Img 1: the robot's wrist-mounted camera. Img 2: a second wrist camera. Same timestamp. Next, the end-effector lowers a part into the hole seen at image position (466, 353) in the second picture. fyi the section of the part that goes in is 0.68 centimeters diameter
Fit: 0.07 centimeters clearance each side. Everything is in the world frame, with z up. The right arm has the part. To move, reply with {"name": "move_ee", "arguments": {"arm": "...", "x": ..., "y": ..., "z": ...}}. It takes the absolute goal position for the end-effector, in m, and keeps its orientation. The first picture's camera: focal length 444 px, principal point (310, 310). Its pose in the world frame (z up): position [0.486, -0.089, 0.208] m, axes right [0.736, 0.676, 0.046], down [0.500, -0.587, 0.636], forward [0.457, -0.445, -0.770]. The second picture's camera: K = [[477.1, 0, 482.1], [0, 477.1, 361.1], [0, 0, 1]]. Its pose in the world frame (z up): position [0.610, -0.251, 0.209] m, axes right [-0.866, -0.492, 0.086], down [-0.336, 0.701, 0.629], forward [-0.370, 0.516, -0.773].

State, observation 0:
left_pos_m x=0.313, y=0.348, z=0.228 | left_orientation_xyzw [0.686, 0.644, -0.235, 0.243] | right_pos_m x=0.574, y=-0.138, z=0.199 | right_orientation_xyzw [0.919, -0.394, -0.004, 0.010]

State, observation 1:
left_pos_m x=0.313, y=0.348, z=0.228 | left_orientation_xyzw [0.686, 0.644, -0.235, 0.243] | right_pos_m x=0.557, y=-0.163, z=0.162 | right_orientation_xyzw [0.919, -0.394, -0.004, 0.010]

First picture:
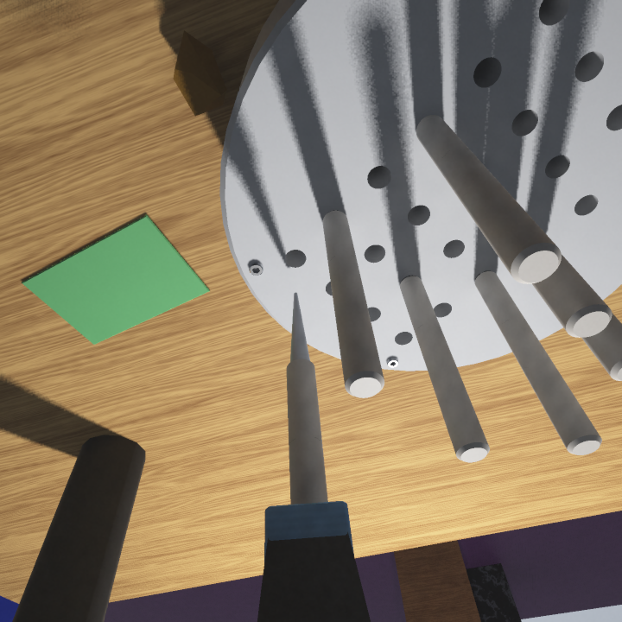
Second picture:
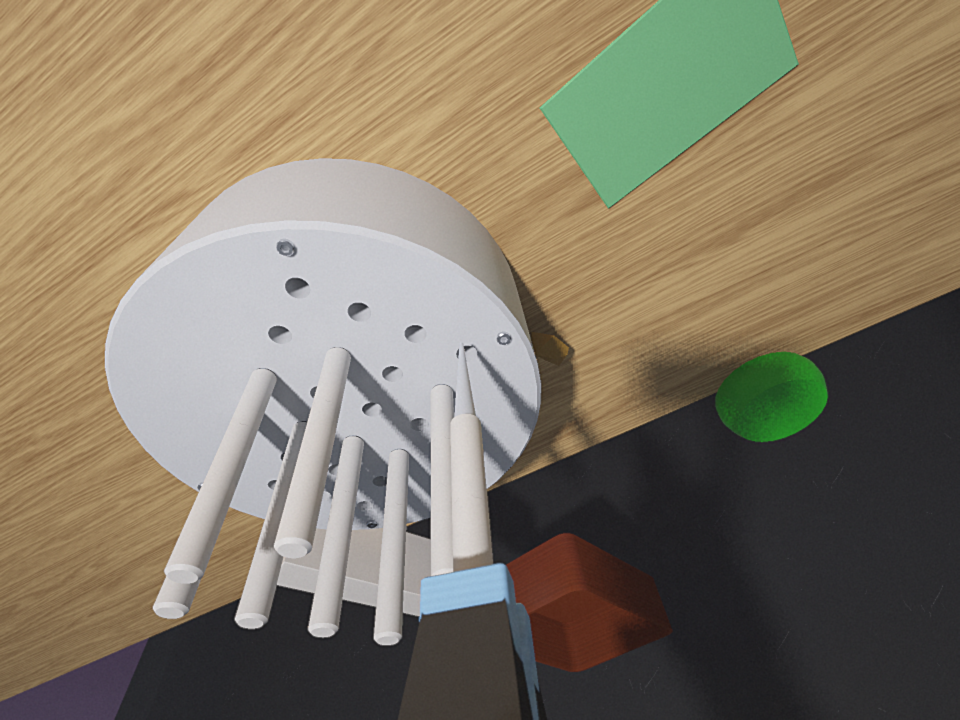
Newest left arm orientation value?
[0.686, 0.644, -0.235, 0.243]
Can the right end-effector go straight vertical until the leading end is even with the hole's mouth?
{"name": "move_ee", "arguments": {"arm": "right", "x": 0.557, "y": -0.163, "z": 0.154}}
